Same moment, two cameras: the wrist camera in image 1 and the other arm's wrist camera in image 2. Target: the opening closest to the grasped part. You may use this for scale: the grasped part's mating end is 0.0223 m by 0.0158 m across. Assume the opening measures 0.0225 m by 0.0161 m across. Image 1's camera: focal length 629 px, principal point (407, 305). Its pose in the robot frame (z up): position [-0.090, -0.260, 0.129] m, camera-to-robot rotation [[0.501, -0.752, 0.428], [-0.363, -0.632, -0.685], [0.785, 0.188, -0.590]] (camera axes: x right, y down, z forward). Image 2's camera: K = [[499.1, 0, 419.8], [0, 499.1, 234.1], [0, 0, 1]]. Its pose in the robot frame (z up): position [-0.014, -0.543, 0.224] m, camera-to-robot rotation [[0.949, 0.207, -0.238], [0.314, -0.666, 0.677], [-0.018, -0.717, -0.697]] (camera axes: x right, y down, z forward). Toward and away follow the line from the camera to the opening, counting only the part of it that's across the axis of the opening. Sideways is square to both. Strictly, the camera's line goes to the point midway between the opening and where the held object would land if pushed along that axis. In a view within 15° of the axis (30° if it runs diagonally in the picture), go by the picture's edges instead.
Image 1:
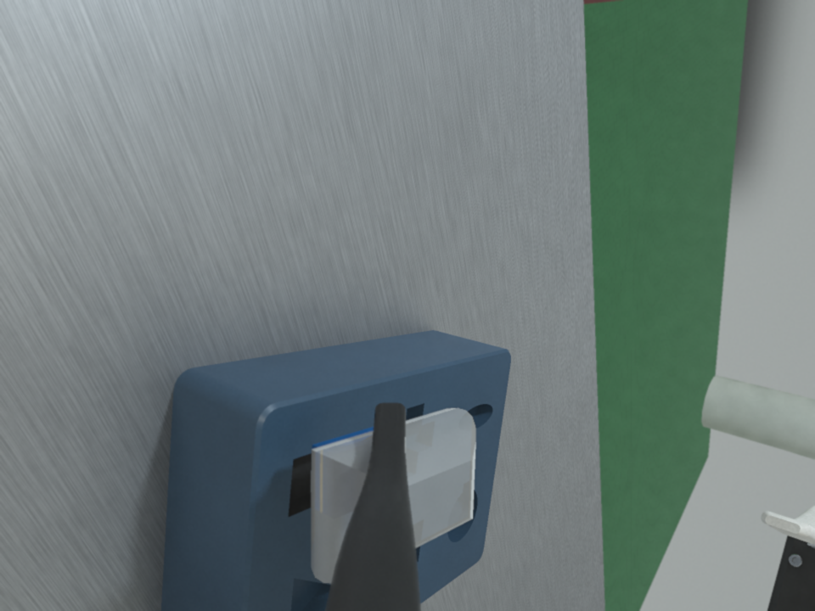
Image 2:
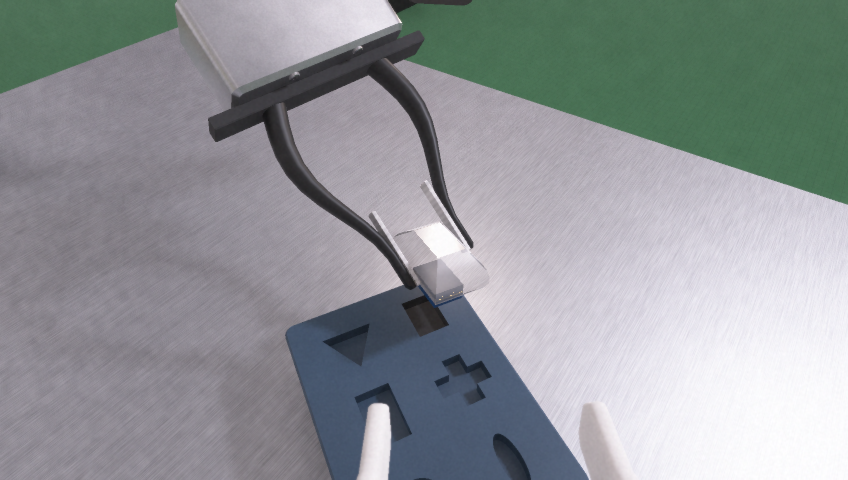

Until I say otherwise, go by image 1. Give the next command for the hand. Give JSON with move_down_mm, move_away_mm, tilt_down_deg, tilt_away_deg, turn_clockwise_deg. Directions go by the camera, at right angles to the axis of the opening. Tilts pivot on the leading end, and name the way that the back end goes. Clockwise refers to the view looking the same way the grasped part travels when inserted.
{"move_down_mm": 5.6, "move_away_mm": 7.5, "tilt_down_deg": 0, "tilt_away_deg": 8, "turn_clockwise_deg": 2}

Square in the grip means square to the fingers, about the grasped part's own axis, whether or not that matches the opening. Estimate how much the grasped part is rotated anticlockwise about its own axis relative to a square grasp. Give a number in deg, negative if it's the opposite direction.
-11
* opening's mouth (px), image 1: (321, 476)
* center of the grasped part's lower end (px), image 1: (345, 463)
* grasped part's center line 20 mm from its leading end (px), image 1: (401, 487)
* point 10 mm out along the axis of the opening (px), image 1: (348, 489)
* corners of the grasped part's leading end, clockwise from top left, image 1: (312, 444), (376, 425), (375, 479), (311, 503)
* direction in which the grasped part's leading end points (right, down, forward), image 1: [-0.71, -0.12, 0.69]
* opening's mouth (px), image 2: (424, 314)
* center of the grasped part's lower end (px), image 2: (437, 289)
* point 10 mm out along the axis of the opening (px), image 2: (424, 301)
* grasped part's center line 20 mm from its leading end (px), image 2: (438, 258)
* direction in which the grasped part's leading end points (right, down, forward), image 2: [0.00, 0.81, 0.59]
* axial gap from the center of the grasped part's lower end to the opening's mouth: 10.9 mm
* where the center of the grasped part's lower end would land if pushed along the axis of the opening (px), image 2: (437, 303)
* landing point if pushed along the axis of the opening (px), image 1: (315, 449)

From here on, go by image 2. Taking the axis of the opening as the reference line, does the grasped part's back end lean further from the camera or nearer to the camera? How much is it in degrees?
8° further

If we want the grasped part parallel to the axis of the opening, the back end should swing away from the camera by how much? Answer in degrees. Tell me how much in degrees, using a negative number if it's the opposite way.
-8
